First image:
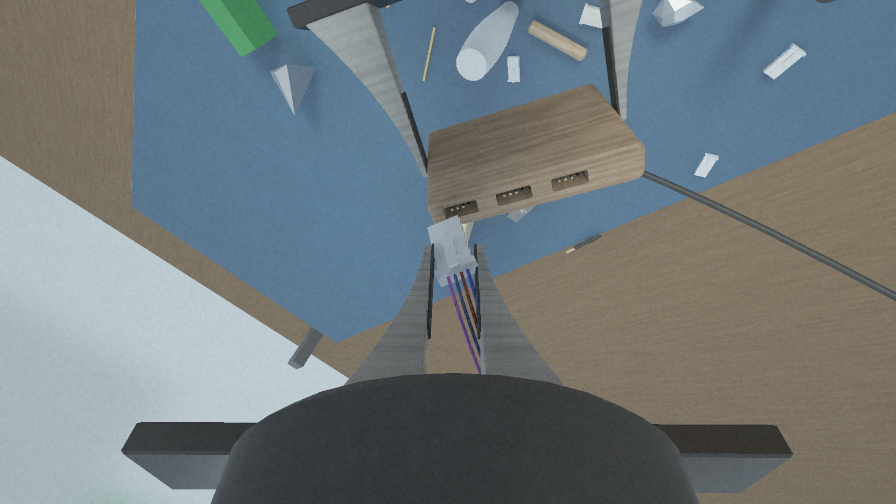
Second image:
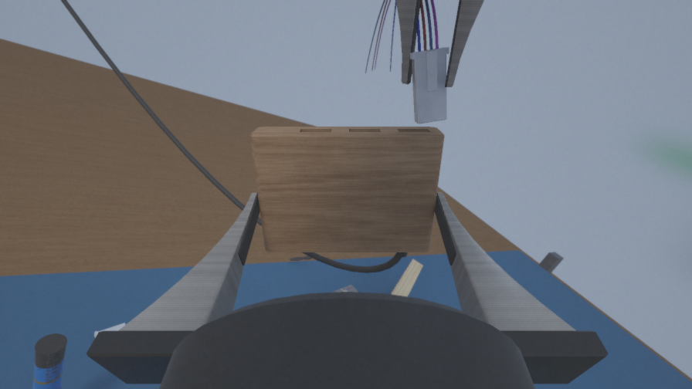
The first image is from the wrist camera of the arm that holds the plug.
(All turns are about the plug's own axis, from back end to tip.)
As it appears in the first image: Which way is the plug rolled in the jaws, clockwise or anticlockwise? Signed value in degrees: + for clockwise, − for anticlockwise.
-20
